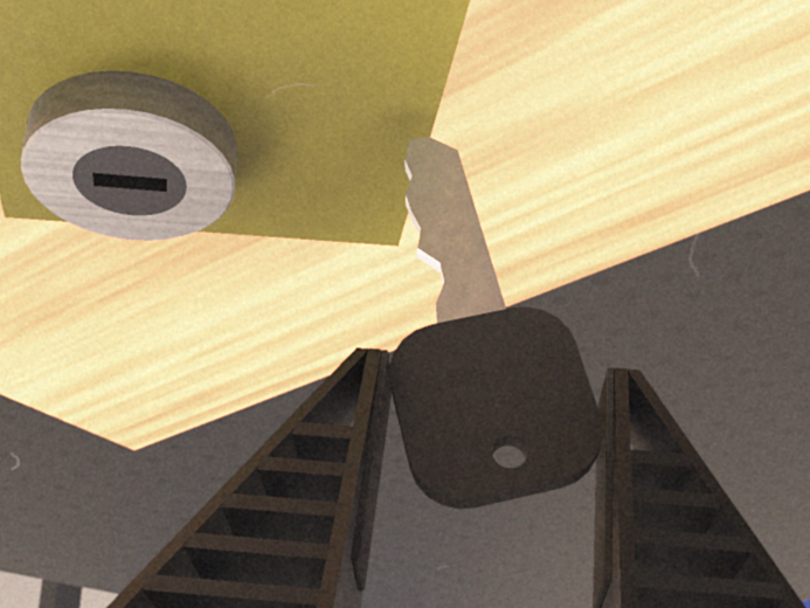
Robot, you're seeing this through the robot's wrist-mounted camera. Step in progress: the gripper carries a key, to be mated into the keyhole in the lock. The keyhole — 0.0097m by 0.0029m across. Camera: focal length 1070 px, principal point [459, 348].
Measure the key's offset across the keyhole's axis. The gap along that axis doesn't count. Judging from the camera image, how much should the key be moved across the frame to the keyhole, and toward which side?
38.3 mm toward the left
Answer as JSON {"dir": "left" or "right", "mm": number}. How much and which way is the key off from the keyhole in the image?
{"dir": "right", "mm": 38.3}
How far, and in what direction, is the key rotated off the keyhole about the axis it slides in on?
12 degrees counterclockwise
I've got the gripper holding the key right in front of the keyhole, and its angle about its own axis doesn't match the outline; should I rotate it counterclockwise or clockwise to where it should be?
Rotate it 12° clockwise.
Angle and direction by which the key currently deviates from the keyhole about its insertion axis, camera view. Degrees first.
12° counterclockwise
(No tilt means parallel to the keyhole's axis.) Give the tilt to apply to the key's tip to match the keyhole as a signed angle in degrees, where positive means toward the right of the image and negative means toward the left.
+10°
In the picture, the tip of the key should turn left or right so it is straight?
right
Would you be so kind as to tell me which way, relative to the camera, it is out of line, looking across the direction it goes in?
Toward the camera
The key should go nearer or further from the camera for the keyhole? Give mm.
Further, 11.7 mm.
